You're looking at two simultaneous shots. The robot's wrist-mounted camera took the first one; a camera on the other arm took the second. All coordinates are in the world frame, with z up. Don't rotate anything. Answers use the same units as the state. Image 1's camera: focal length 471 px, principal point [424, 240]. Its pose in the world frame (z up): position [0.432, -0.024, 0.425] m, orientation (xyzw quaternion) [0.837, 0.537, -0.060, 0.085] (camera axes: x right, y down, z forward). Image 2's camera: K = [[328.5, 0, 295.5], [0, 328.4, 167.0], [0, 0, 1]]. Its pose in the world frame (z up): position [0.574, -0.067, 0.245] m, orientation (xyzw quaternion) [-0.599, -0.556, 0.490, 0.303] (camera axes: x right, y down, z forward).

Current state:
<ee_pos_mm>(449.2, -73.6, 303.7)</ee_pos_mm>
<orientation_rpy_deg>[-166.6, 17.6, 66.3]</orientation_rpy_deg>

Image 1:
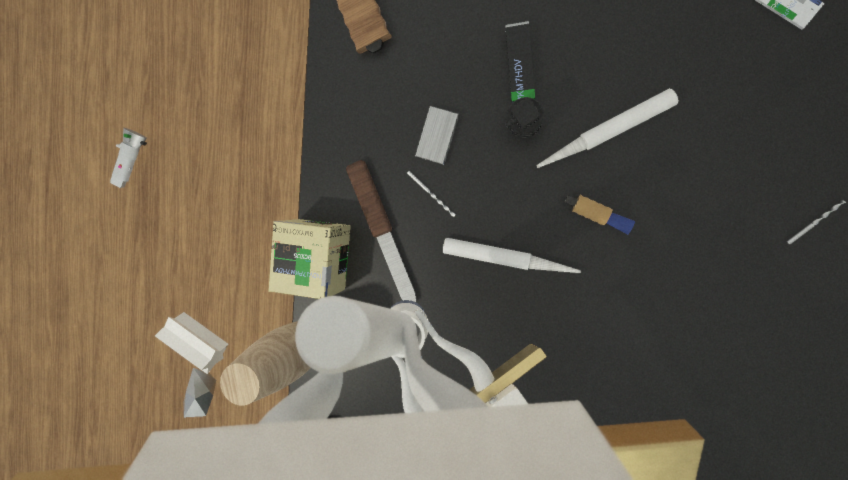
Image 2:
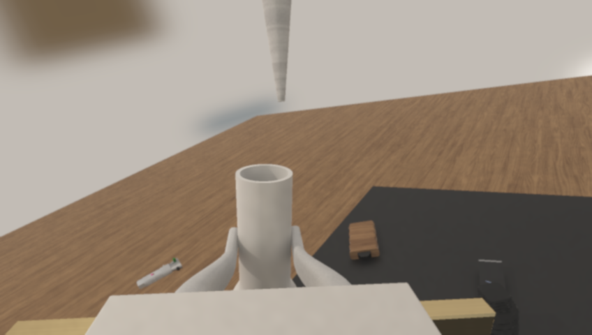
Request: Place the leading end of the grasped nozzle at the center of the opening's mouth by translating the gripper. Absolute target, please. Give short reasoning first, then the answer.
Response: Now at (449.2, -73.6, 303.7)
Move by (4.5, -11.7, -22.0)
x: 449.2 + 4.5 = 453.7
y: -73.6 - 11.7 = -85.3
z: 303.7 - 22.0 = 281.7
Answer: (453.7, -85.3, 281.7)

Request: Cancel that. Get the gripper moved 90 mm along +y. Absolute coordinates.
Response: (449.2, 16.4, 303.7)
